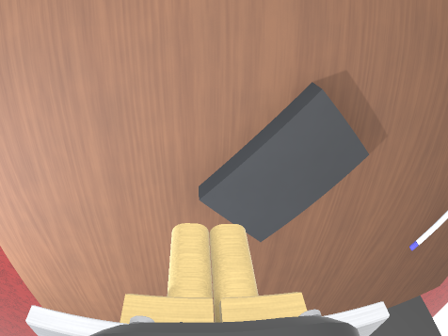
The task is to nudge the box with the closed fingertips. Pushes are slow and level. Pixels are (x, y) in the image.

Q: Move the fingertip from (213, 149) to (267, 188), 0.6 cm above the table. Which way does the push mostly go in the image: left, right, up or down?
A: right

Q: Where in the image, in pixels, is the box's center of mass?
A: (286, 172)

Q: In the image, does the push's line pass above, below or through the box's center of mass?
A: Below it

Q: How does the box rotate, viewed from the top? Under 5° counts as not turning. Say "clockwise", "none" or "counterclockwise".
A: counterclockwise
